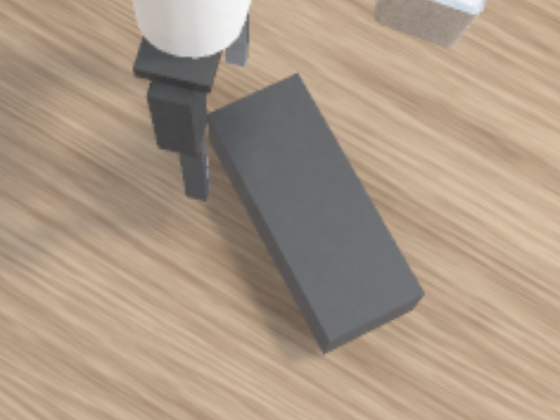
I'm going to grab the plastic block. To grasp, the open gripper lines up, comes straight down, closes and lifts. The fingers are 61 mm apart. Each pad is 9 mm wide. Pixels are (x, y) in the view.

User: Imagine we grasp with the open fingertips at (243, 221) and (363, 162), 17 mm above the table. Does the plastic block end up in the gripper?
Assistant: Yes
